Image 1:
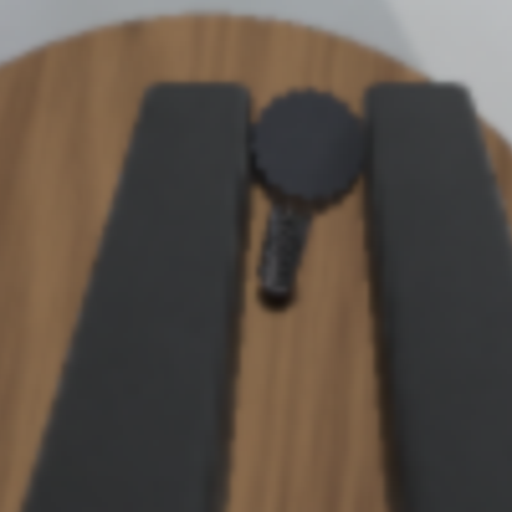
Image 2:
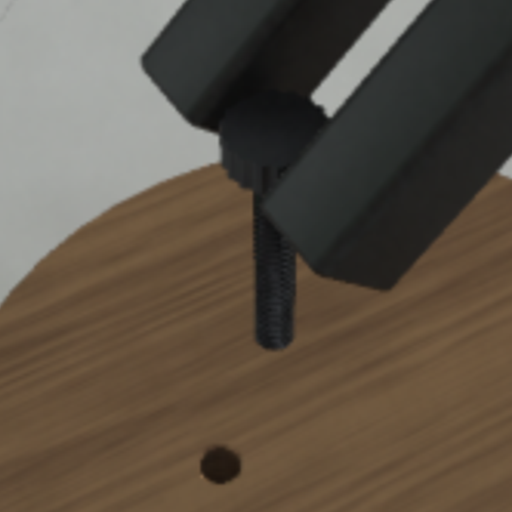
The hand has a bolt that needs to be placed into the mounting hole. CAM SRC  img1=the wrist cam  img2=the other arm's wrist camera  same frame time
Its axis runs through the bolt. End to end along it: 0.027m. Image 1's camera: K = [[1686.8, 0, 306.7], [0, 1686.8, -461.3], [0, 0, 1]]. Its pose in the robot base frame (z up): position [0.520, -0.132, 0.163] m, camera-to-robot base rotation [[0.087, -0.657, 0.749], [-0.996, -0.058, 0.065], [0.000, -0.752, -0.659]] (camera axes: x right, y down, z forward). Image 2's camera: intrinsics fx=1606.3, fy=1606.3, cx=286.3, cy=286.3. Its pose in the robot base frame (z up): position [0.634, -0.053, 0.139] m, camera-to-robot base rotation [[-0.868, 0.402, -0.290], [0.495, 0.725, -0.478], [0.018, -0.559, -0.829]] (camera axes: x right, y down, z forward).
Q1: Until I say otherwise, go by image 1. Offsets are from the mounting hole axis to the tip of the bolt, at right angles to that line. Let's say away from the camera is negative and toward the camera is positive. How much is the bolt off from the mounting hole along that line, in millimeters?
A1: +6.8 mm

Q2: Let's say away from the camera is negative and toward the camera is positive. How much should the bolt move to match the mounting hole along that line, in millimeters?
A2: -6.8 mm

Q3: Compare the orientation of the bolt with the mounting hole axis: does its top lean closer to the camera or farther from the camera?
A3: Closer

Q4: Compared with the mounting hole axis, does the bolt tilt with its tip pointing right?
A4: No

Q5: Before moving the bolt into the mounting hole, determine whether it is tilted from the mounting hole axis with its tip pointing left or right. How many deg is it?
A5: Left, 6°
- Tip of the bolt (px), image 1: (277, 271)
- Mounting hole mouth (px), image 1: (276, 290)
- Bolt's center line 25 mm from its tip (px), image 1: (306, 153)
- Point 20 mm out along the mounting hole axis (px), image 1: (274, 194)
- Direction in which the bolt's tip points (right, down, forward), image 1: [-0.11, 0.70, 0.71]
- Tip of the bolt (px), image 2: (274, 336)
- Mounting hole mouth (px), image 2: (220, 464)
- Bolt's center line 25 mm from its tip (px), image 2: (276, 146)
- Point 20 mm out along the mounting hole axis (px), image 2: (216, 364)
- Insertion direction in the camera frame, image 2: [-0.02, 0.56, 0.83]
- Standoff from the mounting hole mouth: 18.5 mm
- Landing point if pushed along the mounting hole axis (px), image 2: (272, 429)
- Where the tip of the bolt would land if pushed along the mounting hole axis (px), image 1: (279, 357)
